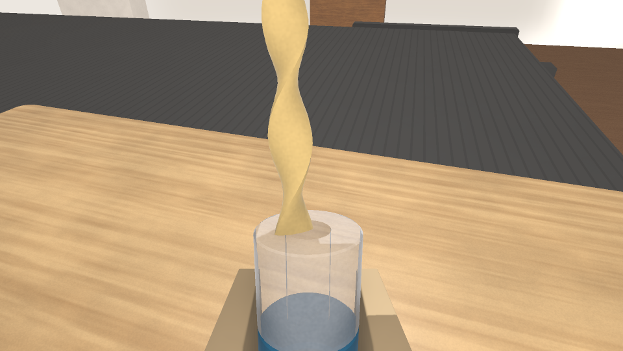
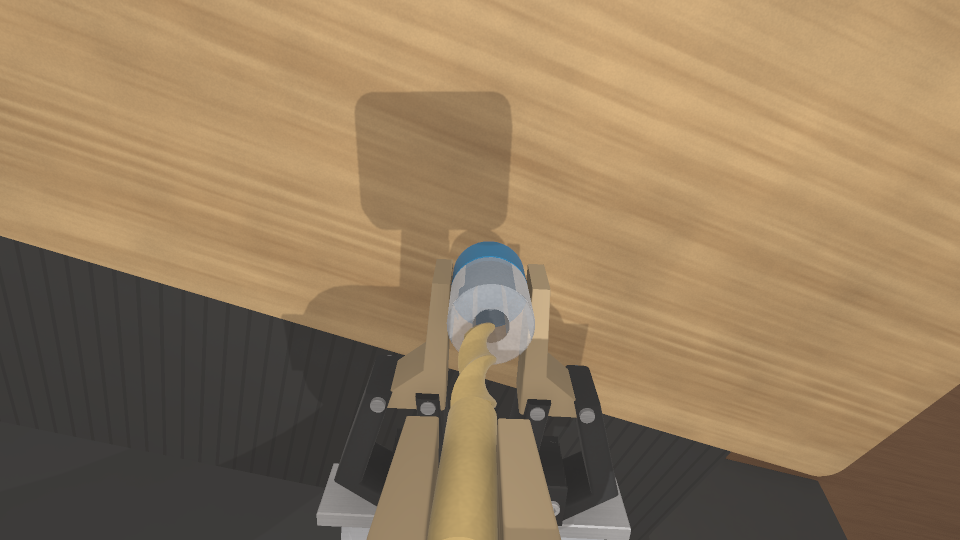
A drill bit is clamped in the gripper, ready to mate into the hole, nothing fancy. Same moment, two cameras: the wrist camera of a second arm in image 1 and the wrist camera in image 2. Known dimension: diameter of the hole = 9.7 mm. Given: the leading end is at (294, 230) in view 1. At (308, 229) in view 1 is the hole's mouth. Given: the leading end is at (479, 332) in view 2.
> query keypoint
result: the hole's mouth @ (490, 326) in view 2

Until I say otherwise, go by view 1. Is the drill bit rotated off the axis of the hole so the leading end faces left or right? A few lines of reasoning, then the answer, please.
Leading end at (294, 230)
30 mm back along its center line: (287, 80)
If it were straight, that would be at (292, 80)
The difference has a component of 5.3 px left
At about 5.33 px/mm, that's 5.3 / 5.33 = 1.0 mm
Its back end leans asin(1.0 / 30) = 2° that way, so its leading end points right
Answer: Right
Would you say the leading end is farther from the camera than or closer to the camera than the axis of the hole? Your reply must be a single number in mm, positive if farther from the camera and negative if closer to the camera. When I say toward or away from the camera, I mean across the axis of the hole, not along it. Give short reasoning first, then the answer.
View 1: leading end at (294, 230), hole at (308, 229)
View 2: leading end at (479, 332), hole at (490, 326)
Let g be the gap along the axis, d the offset away from view 1's camera, and s the offset to the right in view 1
s ≈ -2.9 mm
In view 1 it looks -0.3 mm out along the axis: 0.91 g + 0.41 d + 0.01 s = -0.3
In view 2 it looks 1.4 mm out along the axis: 0.43 g - 0.9 d + 0.08 s = 1.4
Solving: g = 0.4 mm, d = -1.6 mm
Answer: -1.6
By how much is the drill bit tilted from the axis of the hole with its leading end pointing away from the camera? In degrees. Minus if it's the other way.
-7
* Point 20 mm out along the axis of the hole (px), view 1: (308, 135)
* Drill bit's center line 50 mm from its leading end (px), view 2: (471, 426)
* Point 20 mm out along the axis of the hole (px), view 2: (492, 363)
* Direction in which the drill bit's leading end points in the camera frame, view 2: [0.04, -0.22, 0.97]
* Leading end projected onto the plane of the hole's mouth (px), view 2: (479, 331)
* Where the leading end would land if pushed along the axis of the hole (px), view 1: (294, 232)
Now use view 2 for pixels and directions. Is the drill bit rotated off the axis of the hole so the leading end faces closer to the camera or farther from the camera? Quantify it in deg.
Farther, 7°
